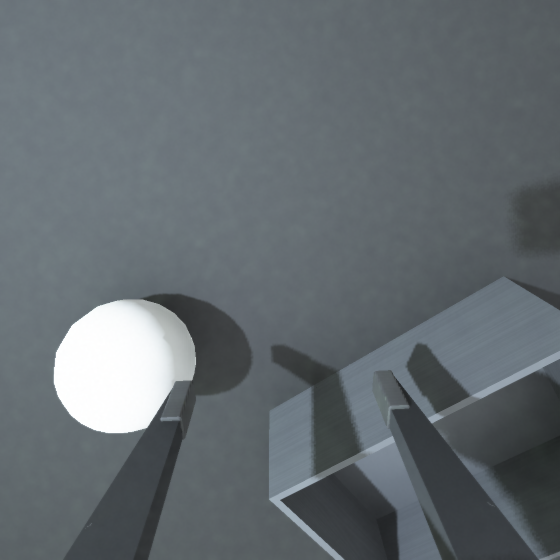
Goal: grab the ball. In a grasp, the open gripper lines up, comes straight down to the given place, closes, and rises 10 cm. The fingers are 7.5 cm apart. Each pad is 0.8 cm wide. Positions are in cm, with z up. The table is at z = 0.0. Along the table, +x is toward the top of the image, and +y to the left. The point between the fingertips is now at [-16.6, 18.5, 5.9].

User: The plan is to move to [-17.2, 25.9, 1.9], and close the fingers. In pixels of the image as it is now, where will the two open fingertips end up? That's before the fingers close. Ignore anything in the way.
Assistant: [70, 350] and [212, 343]

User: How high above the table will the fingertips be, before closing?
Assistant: 1.9 cm

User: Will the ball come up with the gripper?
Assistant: Yes
